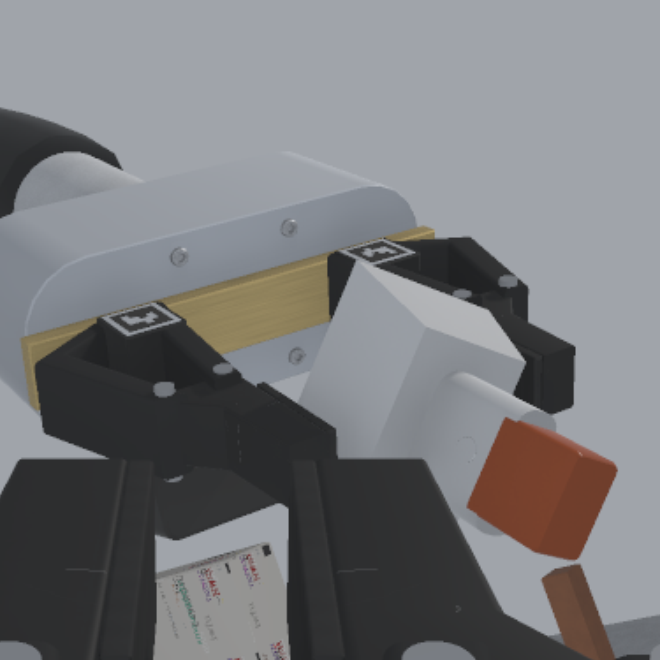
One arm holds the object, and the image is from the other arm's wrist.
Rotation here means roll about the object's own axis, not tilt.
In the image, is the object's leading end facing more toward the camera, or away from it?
Toward
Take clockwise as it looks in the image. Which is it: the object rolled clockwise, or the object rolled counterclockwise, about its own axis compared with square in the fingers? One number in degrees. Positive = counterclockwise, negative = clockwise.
-31
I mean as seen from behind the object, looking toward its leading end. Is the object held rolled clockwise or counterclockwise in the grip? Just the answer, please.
Counterclockwise
